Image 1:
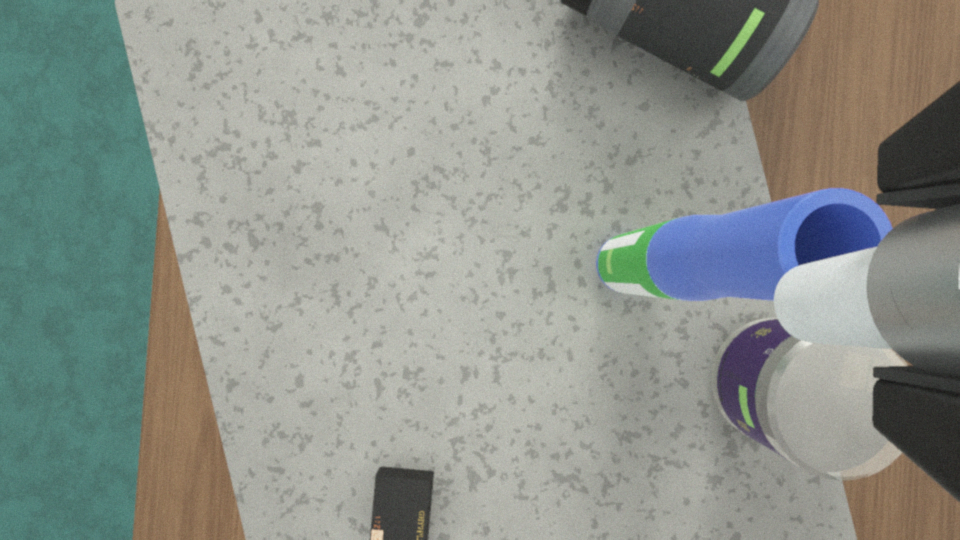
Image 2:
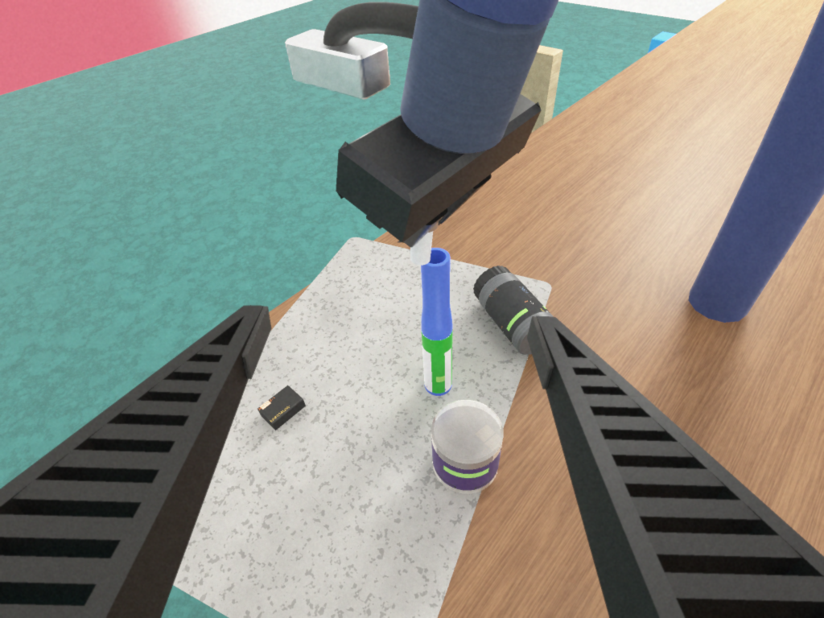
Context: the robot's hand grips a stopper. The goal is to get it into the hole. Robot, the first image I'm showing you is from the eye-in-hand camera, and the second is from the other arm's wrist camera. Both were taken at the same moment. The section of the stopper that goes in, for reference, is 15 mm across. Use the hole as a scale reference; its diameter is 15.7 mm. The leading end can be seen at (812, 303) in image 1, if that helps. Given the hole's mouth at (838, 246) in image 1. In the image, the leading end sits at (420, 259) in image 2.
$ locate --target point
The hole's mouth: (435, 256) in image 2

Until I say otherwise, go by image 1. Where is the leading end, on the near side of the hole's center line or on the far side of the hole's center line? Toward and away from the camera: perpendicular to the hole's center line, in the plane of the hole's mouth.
Near side
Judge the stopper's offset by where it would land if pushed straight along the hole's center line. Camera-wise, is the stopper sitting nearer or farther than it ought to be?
nearer
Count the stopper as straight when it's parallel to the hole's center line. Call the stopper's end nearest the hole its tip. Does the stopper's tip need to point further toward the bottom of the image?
No
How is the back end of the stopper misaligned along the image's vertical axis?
Tilted up
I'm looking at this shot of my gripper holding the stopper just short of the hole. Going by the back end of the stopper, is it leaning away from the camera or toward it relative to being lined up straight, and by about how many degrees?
Away from the camera, 2°
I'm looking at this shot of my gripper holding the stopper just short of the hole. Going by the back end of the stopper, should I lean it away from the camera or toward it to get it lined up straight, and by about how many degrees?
Toward the camera, 2°
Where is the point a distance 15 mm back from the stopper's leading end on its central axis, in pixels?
(872, 298)
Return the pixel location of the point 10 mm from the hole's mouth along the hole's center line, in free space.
(875, 243)
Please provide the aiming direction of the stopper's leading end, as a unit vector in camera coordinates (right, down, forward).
[-0.04, 0.10, 0.99]
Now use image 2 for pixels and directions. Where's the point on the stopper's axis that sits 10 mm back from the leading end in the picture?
(420, 247)
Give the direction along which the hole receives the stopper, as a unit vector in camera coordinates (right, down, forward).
[0.05, 0.70, 0.71]
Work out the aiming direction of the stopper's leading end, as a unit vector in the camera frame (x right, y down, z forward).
[-0.03, 0.74, 0.68]
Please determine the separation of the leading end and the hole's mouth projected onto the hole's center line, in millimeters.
1.9
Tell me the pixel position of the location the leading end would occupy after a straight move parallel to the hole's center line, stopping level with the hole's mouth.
(420, 261)
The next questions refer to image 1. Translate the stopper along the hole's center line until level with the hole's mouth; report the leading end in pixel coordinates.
(806, 302)
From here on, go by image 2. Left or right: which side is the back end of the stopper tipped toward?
Right
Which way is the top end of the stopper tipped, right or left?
It's tipped right.
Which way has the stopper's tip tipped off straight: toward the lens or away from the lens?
Toward the lens, by 3°.
